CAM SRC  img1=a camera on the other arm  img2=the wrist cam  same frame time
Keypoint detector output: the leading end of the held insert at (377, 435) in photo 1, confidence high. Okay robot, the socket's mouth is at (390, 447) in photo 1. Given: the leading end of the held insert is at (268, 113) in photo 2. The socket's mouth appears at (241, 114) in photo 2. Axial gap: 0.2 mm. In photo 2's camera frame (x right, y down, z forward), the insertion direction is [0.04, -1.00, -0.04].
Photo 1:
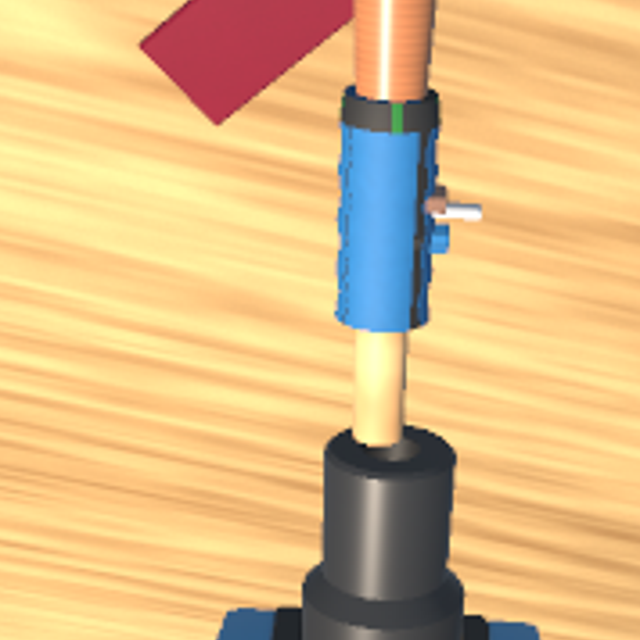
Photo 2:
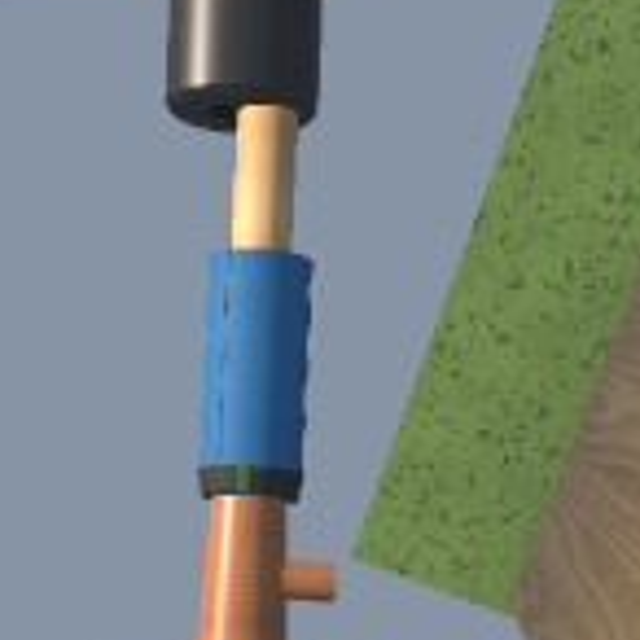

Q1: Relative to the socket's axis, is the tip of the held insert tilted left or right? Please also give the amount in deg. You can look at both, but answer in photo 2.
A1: Right, 1°
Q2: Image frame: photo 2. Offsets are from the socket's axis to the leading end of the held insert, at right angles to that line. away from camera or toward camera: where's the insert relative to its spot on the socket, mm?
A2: toward camera, 1.0 mm
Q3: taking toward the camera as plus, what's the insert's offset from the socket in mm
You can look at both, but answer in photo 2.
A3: +1.0 mm
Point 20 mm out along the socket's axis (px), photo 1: (404, 174)
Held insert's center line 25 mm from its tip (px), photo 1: (391, 88)
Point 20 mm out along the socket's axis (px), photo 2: (229, 424)
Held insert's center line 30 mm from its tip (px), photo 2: (245, 580)
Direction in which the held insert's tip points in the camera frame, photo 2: [0.05, -1.00, -0.04]
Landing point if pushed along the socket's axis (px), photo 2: (268, 111)
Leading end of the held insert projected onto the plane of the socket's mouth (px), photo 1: (377, 437)
